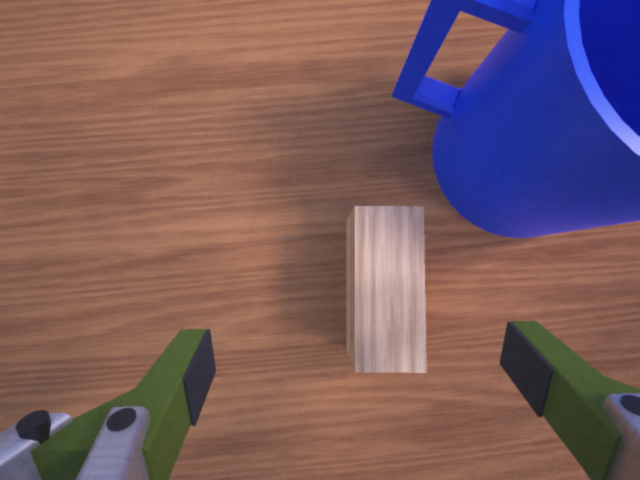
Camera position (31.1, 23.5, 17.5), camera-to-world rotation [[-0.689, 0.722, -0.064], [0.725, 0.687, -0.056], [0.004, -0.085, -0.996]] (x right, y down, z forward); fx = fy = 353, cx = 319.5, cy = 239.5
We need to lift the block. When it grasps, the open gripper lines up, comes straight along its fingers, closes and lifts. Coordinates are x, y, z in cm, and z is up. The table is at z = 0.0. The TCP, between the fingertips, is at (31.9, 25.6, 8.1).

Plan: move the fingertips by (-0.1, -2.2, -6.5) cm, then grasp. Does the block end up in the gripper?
No
